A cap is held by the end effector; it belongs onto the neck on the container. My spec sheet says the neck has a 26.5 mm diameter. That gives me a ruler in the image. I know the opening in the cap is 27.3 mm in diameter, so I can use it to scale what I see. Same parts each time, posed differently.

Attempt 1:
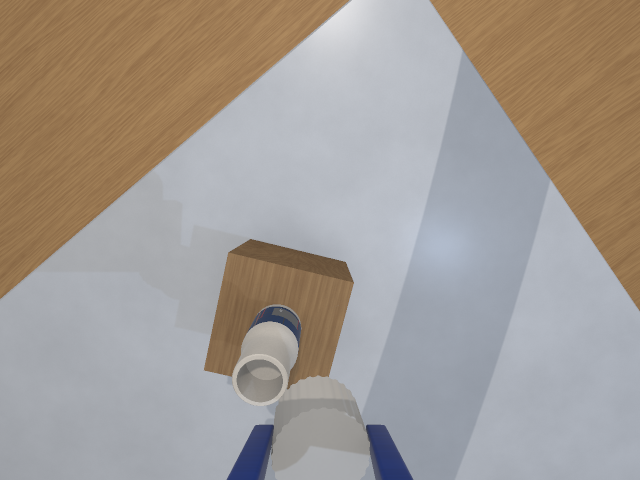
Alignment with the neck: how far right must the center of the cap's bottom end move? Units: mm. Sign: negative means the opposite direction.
-26
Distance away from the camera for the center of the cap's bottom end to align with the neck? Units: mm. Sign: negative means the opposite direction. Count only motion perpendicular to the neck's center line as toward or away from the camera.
8
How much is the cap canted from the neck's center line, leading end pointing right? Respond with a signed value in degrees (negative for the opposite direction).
-4
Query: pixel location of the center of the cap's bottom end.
(316, 416)
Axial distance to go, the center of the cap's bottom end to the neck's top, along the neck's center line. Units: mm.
28 mm

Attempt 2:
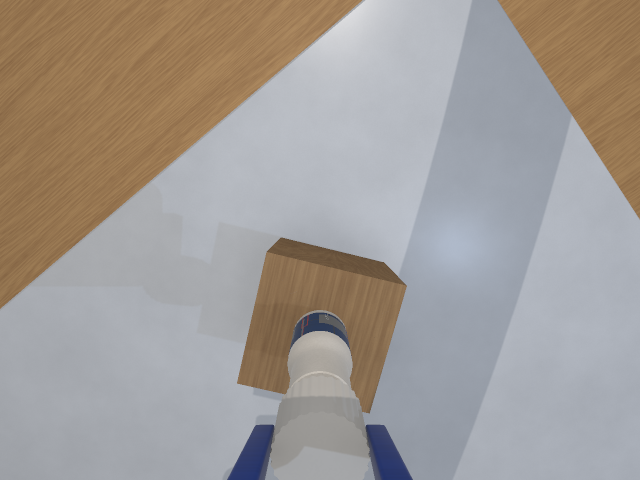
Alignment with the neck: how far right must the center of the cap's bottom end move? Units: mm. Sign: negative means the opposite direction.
0
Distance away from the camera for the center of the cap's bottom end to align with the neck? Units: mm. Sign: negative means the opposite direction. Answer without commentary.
0
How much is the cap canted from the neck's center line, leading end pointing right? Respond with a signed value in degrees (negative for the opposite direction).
0
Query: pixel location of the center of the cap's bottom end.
(320, 414)
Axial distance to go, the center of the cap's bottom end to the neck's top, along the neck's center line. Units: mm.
7 mm

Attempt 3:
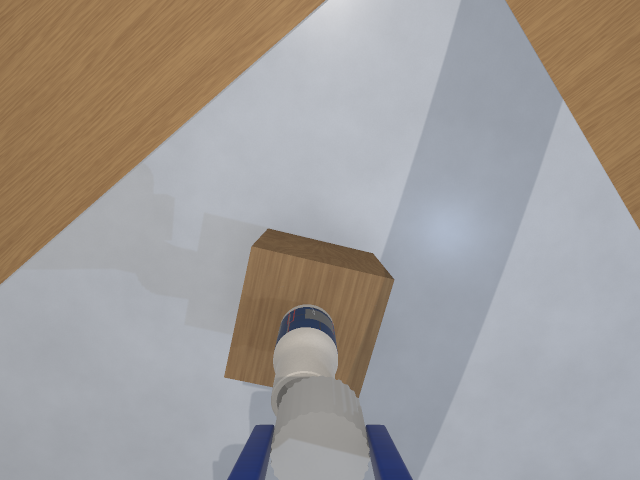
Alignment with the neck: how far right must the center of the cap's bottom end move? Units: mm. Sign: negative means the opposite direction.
-6
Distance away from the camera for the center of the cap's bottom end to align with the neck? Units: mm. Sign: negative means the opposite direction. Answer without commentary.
0
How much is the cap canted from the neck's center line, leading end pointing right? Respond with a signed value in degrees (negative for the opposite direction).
1
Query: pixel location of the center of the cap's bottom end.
(320, 414)
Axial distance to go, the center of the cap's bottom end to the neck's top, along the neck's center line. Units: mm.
6 mm

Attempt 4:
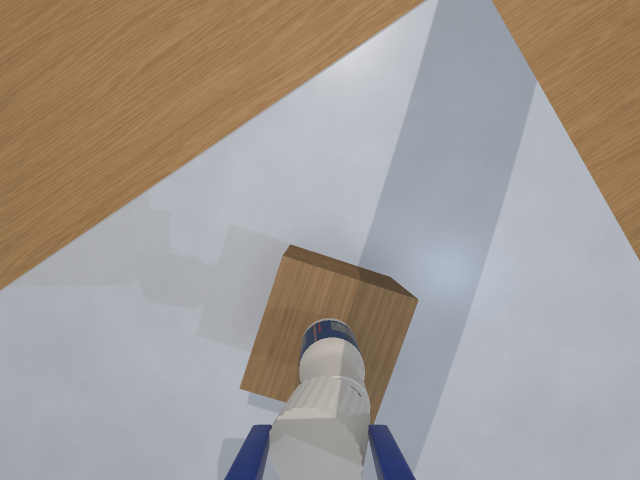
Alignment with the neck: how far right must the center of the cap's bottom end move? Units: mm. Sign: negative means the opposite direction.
3
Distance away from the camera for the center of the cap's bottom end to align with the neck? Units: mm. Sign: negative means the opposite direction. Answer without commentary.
1
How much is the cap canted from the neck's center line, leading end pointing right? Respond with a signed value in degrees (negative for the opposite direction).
18
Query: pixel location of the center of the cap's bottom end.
(328, 416)
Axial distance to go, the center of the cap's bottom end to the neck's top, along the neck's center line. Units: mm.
5 mm

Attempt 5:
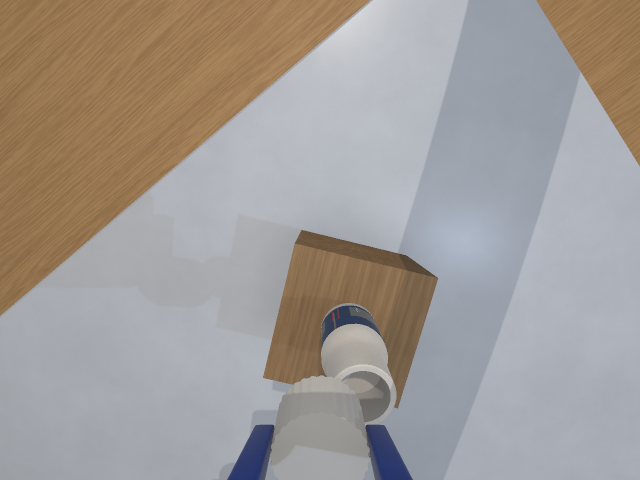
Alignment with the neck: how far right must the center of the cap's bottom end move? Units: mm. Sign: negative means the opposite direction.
17
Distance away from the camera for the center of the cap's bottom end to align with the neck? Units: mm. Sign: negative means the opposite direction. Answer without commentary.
-3
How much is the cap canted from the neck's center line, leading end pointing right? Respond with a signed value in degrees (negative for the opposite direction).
0
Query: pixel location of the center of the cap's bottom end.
(320, 414)
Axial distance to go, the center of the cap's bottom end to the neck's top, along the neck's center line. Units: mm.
3 mm

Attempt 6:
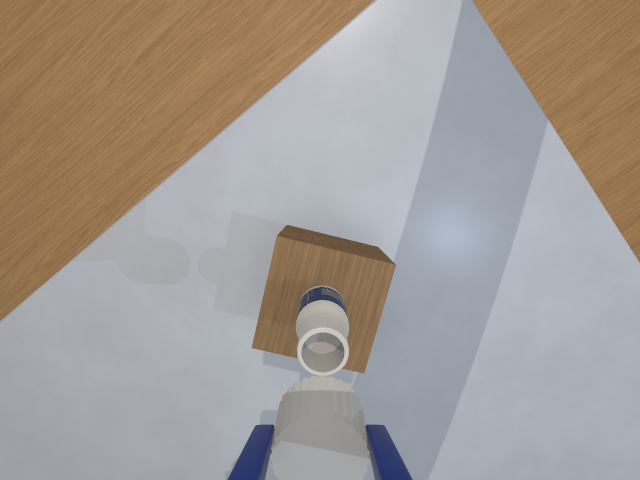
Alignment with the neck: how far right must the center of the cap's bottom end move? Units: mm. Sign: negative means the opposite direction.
1
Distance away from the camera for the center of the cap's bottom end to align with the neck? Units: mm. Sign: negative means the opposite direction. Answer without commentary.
-2
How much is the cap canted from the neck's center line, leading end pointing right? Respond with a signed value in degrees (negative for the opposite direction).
1
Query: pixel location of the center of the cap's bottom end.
(320, 412)
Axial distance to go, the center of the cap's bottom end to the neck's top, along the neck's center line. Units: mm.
40 mm

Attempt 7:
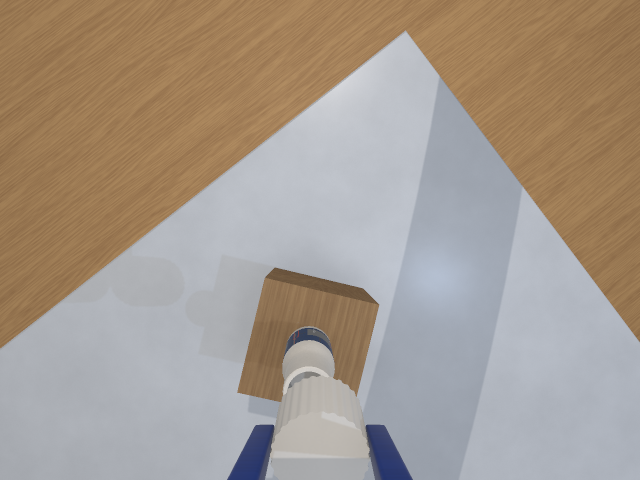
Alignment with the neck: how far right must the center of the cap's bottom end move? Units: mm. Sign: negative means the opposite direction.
-5
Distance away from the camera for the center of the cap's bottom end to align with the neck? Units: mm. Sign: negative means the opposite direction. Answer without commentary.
13
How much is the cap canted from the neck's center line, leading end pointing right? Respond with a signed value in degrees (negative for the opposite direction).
2
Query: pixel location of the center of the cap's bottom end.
(320, 414)
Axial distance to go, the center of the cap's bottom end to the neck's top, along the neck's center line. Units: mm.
42 mm

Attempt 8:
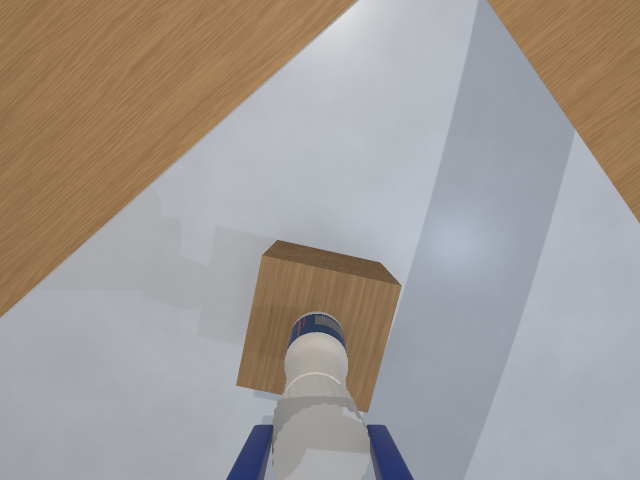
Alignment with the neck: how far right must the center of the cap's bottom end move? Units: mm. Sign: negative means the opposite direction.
0
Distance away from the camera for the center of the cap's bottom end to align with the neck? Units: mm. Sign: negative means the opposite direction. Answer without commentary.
0
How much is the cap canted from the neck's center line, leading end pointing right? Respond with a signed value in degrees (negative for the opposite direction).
-8
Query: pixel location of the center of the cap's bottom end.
(315, 418)
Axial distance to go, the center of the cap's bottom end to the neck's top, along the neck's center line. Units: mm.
9 mm
